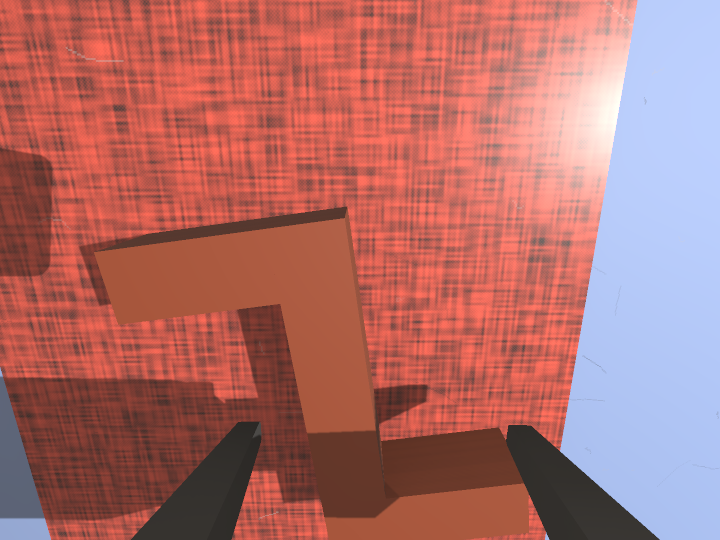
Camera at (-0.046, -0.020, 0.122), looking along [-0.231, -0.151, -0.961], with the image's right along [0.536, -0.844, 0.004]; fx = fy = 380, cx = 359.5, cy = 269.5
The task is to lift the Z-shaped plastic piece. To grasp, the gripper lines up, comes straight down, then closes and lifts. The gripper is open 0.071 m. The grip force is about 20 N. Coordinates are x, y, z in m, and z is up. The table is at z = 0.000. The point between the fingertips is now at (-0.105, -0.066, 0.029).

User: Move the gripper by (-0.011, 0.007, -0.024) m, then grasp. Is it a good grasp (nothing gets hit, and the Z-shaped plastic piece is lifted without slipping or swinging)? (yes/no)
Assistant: yes
